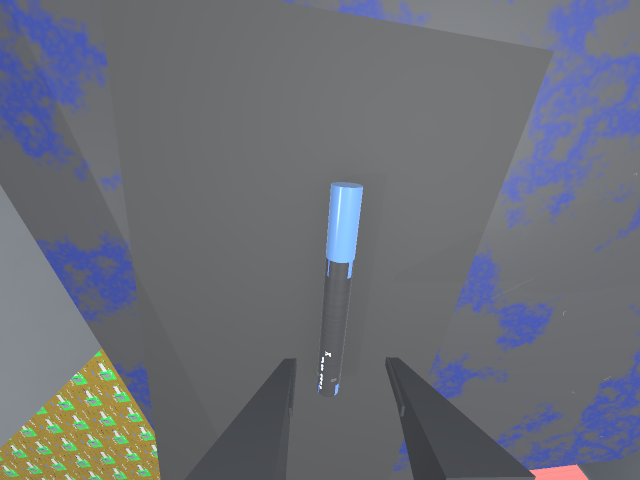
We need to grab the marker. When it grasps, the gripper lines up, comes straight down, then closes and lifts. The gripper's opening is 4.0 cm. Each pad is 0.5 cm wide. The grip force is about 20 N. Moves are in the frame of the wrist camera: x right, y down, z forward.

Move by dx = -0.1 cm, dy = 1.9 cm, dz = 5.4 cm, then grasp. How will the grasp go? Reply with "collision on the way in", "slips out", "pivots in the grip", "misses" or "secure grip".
secure grip

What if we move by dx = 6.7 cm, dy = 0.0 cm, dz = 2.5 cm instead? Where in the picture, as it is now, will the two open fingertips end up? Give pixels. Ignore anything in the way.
(424, 340) and (497, 340)

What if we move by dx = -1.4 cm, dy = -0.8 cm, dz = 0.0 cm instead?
(264, 344) and (353, 343)
